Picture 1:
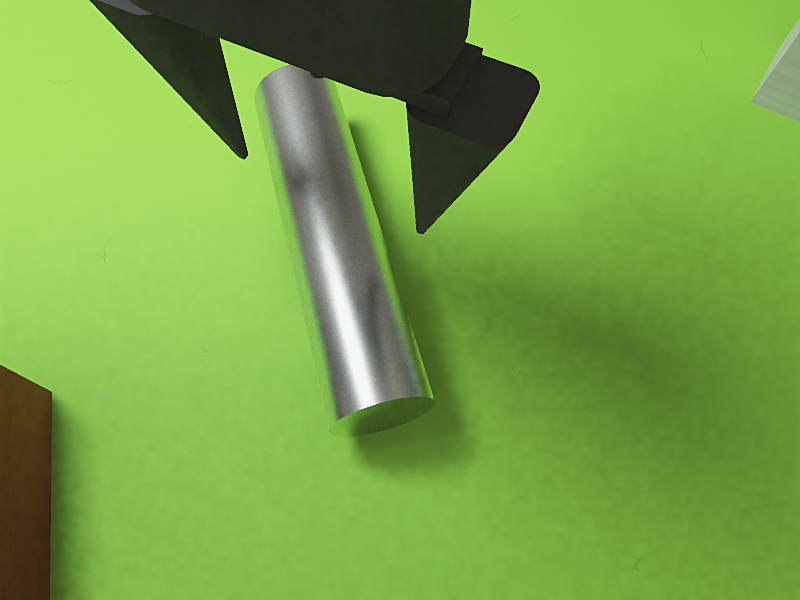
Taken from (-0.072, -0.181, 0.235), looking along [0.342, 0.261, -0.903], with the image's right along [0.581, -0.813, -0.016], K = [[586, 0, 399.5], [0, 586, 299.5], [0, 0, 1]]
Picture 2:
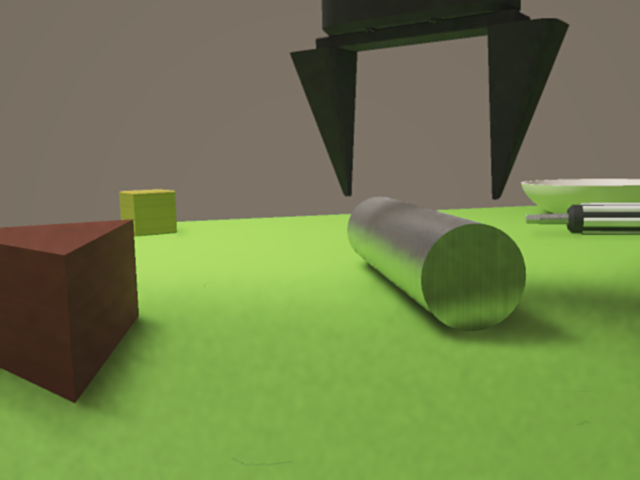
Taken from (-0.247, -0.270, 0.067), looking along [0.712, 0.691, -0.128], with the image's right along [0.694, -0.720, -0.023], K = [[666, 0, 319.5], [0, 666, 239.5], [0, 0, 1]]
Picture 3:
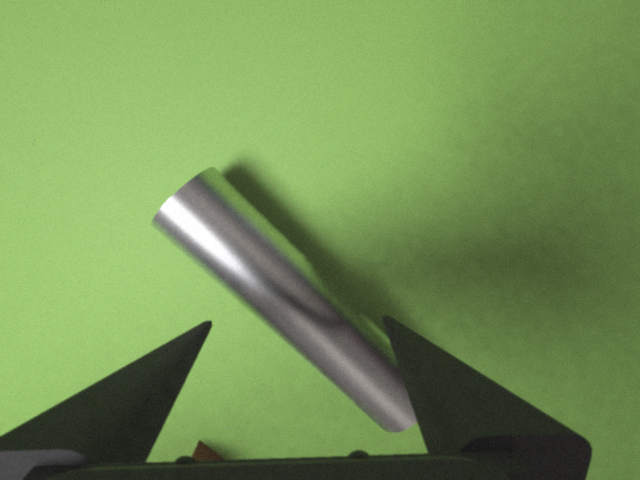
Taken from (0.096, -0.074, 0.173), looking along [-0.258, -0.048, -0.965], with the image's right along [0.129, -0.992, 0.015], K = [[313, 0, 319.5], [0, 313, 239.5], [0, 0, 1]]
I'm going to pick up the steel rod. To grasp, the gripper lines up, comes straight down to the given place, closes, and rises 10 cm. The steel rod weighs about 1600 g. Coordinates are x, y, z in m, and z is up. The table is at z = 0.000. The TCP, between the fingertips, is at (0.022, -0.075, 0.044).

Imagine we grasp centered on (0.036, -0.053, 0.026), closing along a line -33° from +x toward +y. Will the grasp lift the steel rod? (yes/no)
no
